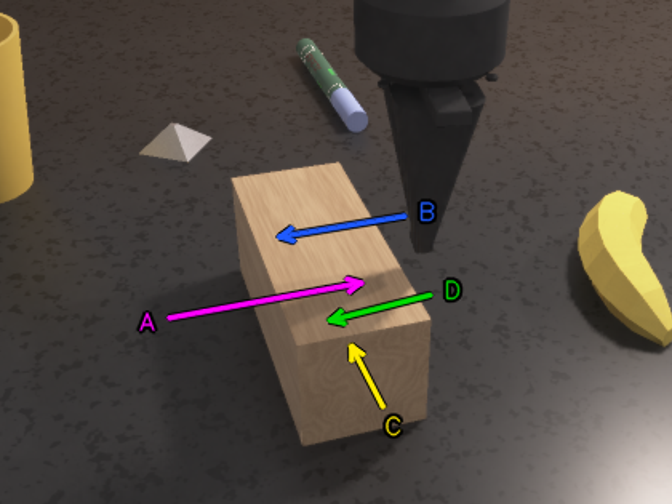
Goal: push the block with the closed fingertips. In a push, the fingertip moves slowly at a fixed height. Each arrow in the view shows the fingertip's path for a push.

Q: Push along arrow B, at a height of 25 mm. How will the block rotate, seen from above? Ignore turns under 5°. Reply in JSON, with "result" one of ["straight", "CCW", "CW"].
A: {"result": "CCW"}
